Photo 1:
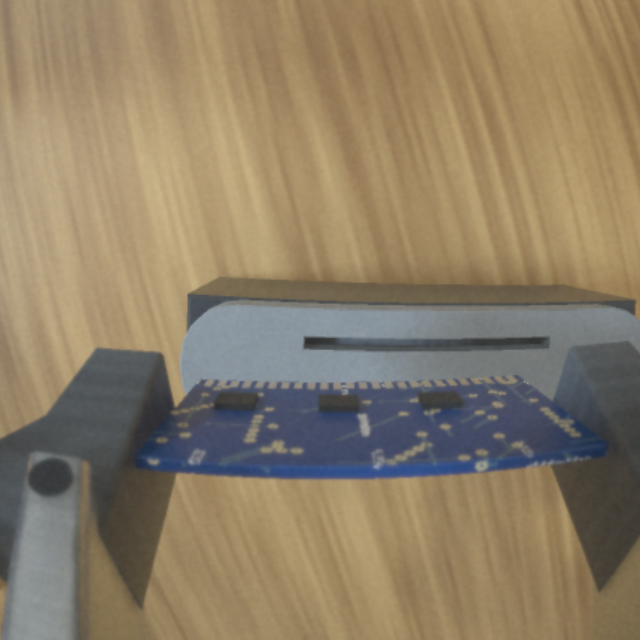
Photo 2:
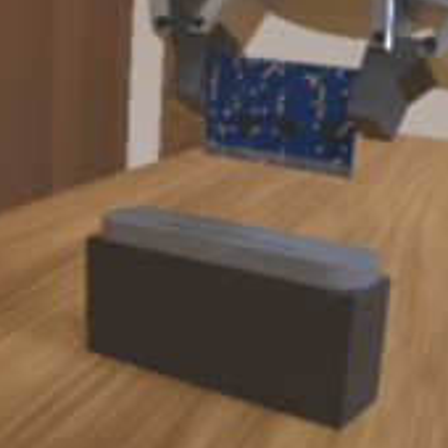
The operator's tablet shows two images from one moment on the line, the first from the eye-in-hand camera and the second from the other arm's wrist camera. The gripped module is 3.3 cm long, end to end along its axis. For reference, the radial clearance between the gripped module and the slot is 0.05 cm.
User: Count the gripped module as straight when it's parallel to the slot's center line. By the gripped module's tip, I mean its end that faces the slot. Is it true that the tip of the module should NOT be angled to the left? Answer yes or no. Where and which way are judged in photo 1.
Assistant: no
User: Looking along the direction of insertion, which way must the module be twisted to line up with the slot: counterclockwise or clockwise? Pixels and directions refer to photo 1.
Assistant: clockwise
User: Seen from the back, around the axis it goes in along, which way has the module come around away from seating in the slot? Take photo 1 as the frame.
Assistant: Counterclockwise
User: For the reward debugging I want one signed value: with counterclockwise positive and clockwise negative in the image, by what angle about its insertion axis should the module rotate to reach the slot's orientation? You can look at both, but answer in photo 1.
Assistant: -2°
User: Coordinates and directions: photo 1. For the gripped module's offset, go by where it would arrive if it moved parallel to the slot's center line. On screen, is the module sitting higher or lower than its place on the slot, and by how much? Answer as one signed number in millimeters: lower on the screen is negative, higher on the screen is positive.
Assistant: -1.0 mm
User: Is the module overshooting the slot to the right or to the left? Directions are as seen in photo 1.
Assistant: left
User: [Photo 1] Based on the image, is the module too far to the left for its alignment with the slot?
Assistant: Yes
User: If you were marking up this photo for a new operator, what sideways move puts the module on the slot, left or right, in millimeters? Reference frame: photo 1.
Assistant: Right, 17.1 mm
